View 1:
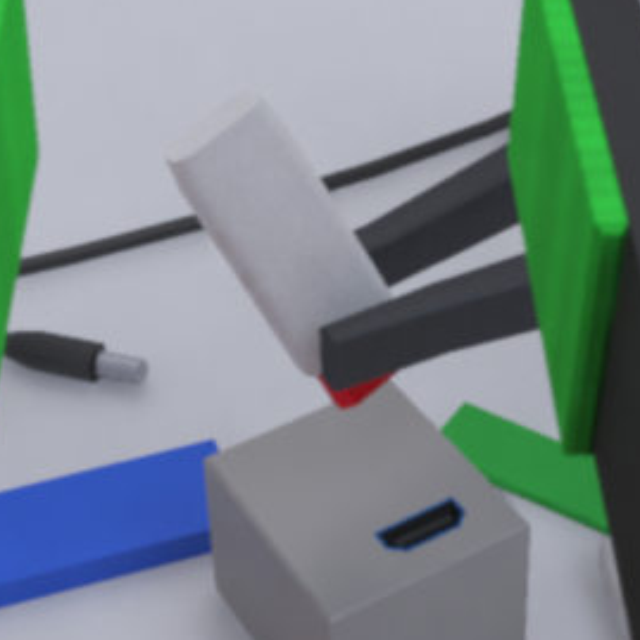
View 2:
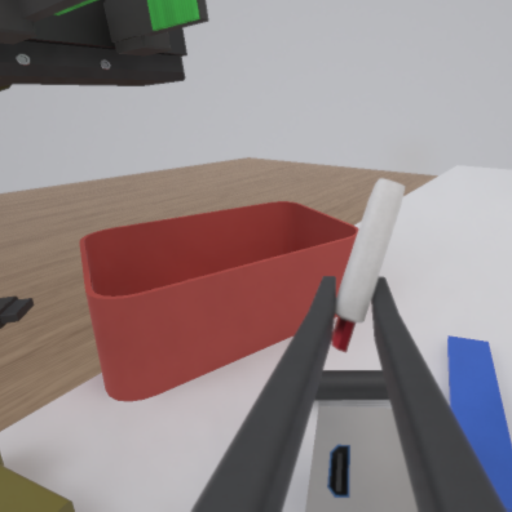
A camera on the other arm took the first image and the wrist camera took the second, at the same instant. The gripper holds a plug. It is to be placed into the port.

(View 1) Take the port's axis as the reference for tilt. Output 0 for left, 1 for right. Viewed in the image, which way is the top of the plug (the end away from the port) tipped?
0
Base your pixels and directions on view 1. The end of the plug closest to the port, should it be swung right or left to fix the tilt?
It should be swung left.
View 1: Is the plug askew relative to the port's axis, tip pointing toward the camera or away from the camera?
toward
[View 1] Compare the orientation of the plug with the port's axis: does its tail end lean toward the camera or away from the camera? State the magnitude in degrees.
away, 4 degrees
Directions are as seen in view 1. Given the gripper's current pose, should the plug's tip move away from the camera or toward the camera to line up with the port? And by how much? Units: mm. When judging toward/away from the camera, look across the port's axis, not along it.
away, 5.6 mm
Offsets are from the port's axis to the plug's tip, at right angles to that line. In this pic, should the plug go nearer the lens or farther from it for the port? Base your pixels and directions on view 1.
Farther
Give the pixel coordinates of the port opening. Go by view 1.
[423, 527]
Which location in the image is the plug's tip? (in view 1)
[376, 381]
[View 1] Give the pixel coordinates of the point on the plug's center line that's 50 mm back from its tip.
[212, 125]
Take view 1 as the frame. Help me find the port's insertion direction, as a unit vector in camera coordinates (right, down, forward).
[0.05, 0.84, 0.54]
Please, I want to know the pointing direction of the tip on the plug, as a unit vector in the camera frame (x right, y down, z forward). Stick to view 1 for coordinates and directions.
[0.48, 0.78, 0.39]
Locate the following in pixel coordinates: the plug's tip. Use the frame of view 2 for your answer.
[338, 342]
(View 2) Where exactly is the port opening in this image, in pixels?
[339, 469]
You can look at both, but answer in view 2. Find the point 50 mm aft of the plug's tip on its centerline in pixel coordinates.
[389, 185]
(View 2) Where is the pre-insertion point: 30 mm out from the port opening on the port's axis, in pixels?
[339, 386]
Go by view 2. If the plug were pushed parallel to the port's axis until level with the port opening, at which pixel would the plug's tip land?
[338, 441]
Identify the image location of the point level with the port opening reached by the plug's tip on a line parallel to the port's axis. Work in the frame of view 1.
[379, 552]
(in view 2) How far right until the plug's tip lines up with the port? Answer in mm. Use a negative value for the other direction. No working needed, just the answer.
+0.4
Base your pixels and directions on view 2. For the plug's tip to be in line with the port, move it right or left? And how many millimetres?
right, 0.4 mm
